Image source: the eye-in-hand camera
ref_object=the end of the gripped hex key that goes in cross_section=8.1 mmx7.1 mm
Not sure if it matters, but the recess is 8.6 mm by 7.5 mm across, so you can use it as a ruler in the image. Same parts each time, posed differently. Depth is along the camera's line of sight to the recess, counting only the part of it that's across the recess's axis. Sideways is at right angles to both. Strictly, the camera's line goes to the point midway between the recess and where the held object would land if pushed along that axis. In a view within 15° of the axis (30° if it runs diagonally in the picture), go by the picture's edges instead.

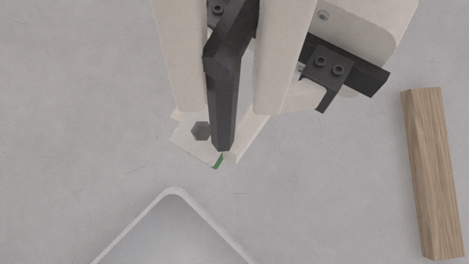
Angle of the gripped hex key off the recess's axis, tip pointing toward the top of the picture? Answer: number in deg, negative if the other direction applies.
-10
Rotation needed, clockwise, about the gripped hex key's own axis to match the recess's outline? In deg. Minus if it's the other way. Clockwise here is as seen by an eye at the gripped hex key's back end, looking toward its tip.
7
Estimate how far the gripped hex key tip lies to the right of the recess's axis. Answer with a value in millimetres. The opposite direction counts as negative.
8.4

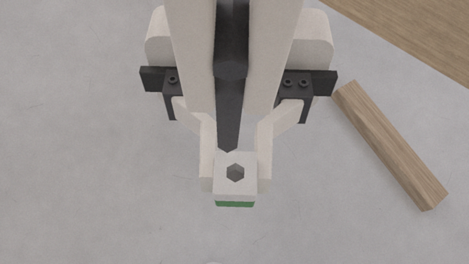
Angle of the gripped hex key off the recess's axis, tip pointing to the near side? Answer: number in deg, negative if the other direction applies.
-2
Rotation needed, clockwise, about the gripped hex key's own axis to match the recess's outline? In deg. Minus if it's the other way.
0
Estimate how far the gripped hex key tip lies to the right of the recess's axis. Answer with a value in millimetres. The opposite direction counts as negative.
-2.8

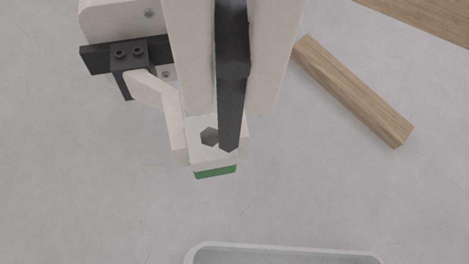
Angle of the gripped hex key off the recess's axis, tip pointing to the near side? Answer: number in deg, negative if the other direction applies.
0
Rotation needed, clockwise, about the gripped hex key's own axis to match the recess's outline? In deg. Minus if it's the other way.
-9
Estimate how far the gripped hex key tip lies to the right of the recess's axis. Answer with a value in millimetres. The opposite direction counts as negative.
6.6

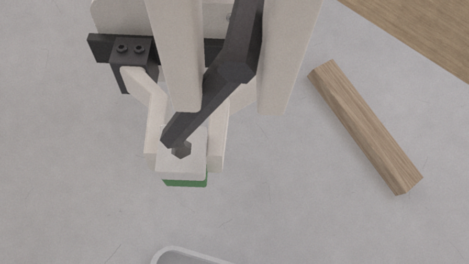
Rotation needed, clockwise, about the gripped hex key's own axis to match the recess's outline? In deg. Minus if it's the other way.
-10
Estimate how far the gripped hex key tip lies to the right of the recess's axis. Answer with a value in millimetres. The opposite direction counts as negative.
-2.3

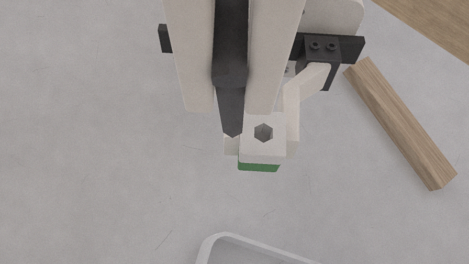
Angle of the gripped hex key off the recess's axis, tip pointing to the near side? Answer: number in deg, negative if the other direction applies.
-9
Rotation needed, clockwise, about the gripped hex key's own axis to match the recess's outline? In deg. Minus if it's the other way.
1
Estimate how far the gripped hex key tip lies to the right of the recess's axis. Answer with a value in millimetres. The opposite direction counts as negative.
-11.9

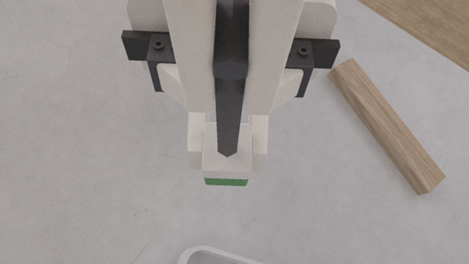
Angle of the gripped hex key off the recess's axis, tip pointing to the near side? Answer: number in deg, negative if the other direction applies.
0
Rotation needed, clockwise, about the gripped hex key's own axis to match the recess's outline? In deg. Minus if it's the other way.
0
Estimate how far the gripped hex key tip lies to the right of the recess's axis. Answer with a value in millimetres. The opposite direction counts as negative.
0.0

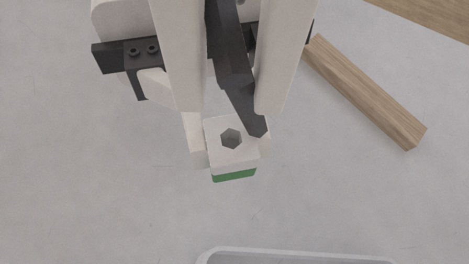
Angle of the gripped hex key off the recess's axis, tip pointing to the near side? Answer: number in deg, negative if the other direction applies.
-10
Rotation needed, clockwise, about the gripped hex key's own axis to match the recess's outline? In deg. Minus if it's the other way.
0
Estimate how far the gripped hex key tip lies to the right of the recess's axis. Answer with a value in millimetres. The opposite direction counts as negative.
8.8

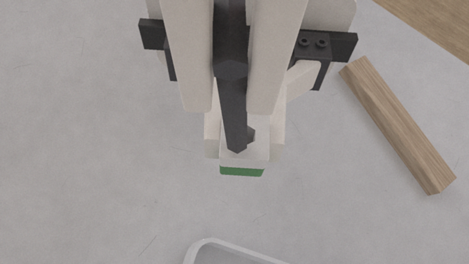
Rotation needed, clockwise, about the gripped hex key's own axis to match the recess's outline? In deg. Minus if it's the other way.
5
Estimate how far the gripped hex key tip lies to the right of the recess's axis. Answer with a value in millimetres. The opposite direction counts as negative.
-2.4
